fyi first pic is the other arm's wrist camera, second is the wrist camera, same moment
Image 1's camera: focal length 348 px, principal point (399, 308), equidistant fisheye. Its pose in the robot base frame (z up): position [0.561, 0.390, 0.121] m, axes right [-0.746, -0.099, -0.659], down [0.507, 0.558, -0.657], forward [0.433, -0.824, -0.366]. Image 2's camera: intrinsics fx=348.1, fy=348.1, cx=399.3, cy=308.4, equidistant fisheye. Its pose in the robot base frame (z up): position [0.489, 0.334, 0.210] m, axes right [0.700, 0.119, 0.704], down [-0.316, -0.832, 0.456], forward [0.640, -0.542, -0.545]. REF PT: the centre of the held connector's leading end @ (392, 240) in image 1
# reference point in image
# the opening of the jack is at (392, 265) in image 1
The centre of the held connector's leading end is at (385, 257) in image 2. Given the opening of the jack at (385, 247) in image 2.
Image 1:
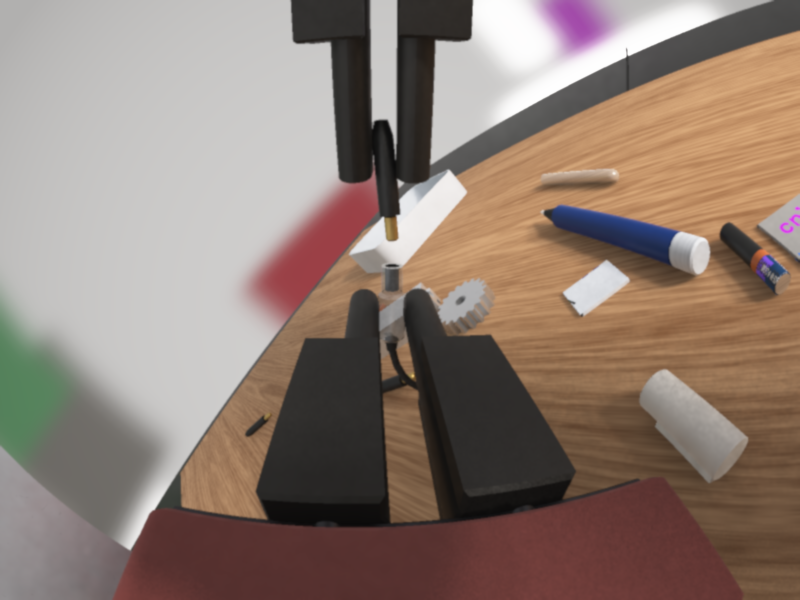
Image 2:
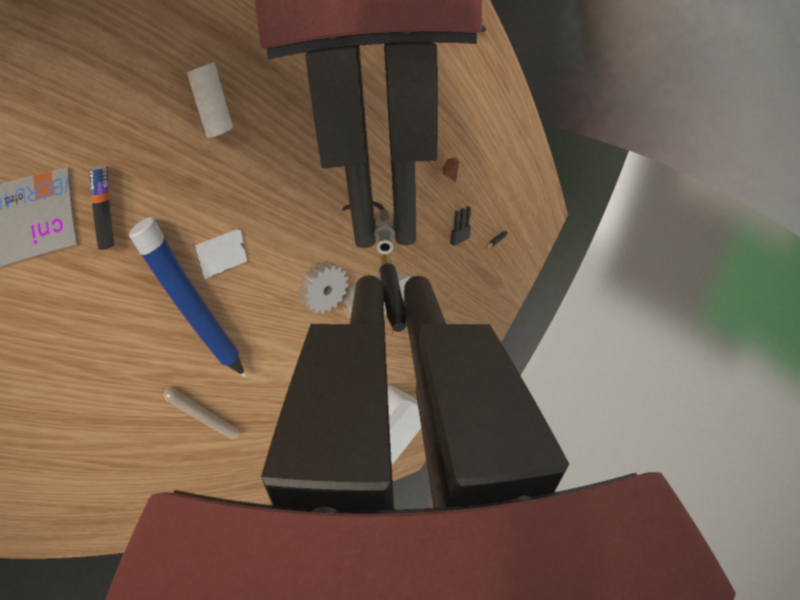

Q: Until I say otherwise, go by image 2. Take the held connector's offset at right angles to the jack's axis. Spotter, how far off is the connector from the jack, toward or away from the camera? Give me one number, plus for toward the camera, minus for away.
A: +1.3 mm

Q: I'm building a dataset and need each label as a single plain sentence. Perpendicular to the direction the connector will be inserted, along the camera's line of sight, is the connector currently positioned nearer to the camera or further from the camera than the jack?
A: It is positioned nearer to the camera.

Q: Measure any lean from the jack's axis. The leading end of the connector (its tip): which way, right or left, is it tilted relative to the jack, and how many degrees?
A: Left, 5.9°

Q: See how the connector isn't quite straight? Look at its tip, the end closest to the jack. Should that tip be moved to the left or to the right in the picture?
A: Right
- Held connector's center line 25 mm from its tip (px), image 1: (386, 182)
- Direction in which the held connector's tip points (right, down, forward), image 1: [0.09, 0.92, 0.38]
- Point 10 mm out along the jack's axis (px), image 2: (385, 257)
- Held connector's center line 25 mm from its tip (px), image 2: (391, 287)
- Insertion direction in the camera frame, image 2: [-0.04, -0.71, 0.71]
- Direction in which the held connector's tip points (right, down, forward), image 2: [-0.15, -0.71, 0.69]
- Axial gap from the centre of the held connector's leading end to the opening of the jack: 11.5 mm
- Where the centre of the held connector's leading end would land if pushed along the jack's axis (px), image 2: (384, 245)
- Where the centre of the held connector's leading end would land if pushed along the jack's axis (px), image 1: (392, 266)
